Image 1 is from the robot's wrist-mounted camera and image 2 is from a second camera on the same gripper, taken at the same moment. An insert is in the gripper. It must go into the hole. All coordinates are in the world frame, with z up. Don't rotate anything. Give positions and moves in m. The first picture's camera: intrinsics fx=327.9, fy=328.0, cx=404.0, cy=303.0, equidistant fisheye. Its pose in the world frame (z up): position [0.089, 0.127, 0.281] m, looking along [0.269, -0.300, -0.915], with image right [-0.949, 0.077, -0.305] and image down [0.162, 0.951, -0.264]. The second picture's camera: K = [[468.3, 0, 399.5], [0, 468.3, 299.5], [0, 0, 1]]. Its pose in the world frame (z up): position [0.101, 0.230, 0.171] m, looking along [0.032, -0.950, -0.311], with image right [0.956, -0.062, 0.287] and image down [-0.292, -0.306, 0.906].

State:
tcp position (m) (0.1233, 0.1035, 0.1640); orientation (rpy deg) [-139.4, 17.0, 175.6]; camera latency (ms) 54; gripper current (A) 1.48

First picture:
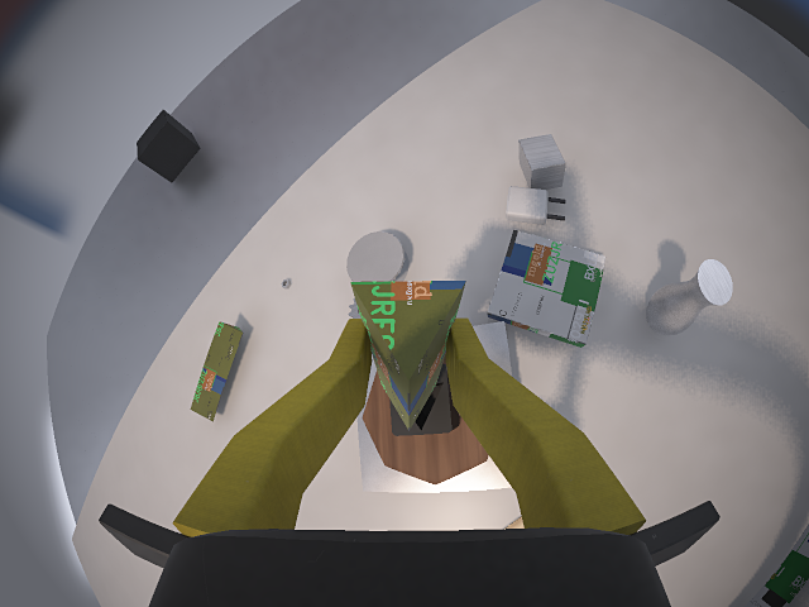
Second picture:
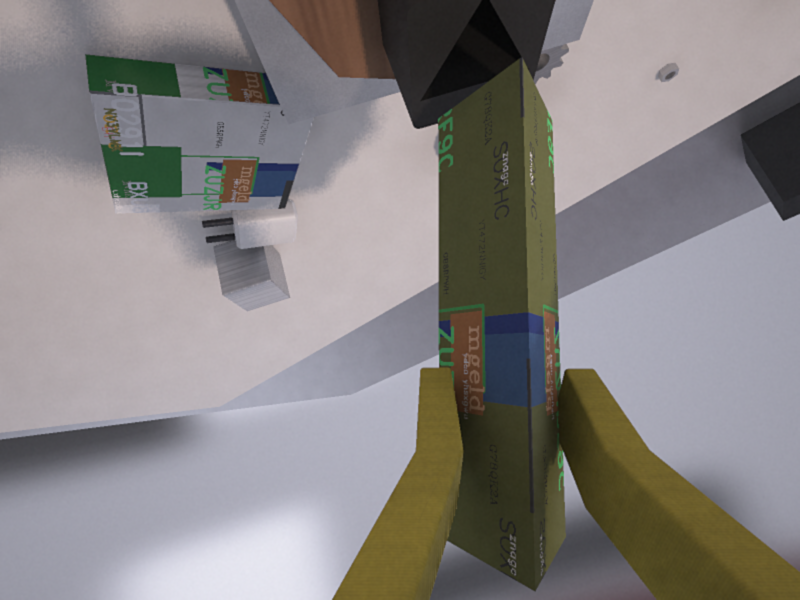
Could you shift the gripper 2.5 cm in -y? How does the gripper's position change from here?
(0.0000, -0.0250, 0.0000)
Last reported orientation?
[-139.4, 17.0, 175.6]
